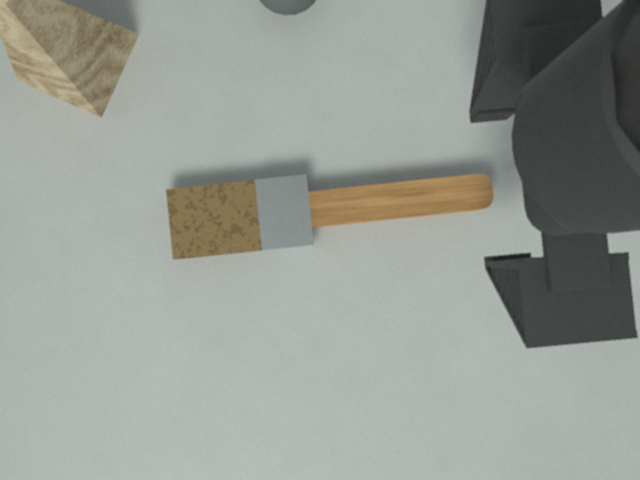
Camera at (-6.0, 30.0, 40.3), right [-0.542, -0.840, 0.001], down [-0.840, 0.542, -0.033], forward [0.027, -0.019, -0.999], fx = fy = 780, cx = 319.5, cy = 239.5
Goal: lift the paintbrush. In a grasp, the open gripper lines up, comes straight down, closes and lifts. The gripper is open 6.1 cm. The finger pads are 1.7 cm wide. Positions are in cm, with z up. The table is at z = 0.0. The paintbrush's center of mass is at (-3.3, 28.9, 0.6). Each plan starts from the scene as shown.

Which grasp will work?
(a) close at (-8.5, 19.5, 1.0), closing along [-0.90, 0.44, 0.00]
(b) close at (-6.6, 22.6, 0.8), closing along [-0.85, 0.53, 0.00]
(b)

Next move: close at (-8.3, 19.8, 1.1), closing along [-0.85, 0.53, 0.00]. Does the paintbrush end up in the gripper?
No.
